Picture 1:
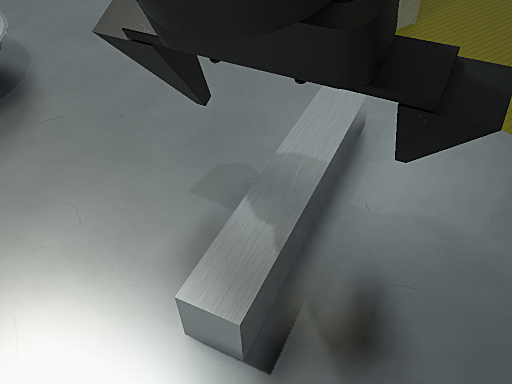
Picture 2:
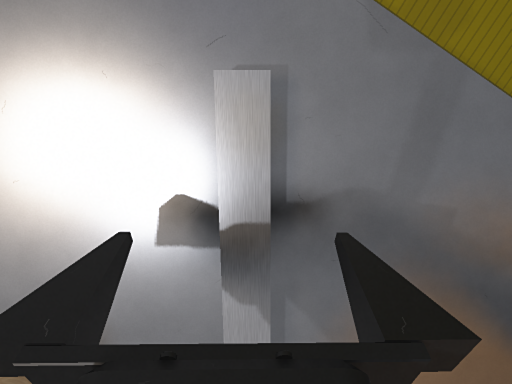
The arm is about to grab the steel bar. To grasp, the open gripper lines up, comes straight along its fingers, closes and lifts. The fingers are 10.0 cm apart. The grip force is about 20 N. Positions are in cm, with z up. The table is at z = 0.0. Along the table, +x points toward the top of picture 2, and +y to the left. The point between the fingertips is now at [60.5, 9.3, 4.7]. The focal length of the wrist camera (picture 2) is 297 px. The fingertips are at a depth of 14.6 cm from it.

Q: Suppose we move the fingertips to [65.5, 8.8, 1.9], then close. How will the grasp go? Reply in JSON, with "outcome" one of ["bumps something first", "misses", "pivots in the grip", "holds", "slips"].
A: {"outcome": "pivots in the grip"}

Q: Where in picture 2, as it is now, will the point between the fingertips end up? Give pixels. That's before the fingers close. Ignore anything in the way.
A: [246, 132]

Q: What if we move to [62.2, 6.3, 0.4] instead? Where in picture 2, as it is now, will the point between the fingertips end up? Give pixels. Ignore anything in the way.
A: [285, 186]

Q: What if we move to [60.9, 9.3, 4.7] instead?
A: [234, 229]
